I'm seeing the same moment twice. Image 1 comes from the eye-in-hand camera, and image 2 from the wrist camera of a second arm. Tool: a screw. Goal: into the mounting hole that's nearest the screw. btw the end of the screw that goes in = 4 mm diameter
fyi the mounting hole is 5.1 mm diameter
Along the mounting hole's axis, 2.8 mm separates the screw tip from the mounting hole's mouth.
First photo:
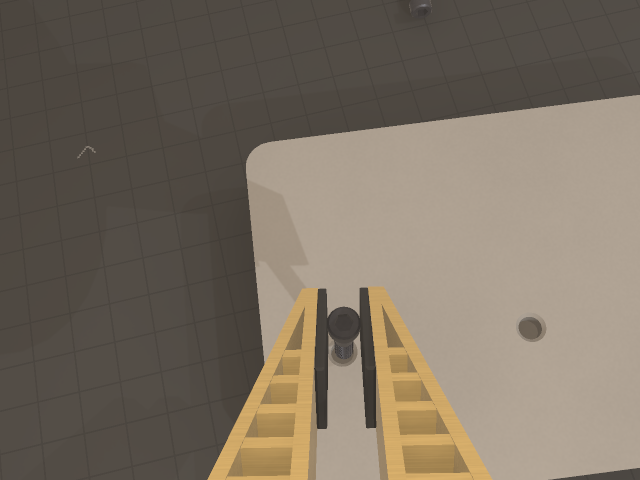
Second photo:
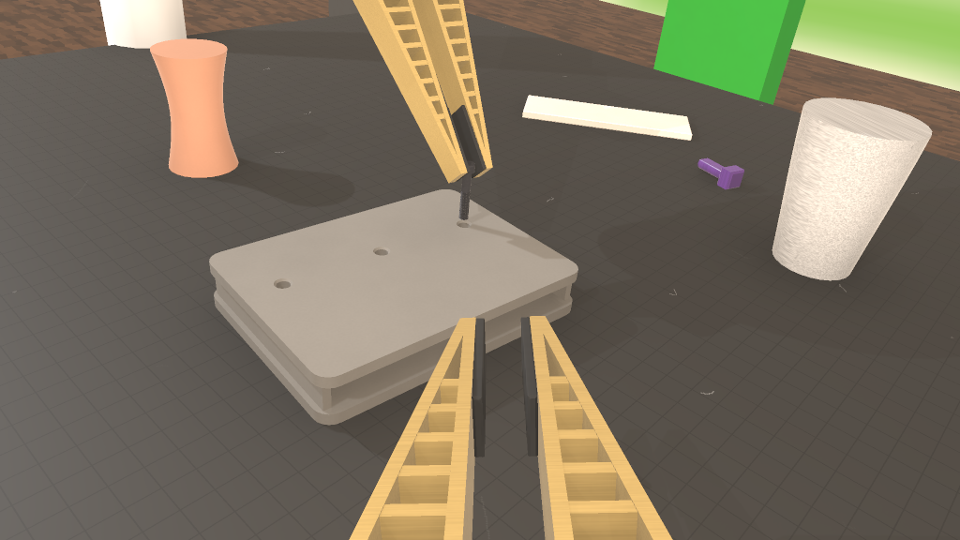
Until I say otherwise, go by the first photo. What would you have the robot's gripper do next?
It's lined up and straight, so guide it straight in.
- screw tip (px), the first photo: [343, 350]
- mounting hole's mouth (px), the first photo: [342, 351]
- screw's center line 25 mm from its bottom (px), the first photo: [343, 322]
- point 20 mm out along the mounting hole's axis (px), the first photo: [341, 330]
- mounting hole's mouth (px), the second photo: [464, 224]
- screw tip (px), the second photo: [463, 218]
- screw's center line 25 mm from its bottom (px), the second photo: [467, 163]
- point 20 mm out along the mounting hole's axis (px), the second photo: [467, 180]
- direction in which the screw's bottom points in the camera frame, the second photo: [-0.08, 0.84, 0.53]
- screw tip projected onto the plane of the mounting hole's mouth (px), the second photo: [463, 223]
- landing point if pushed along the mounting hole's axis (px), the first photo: [344, 353]
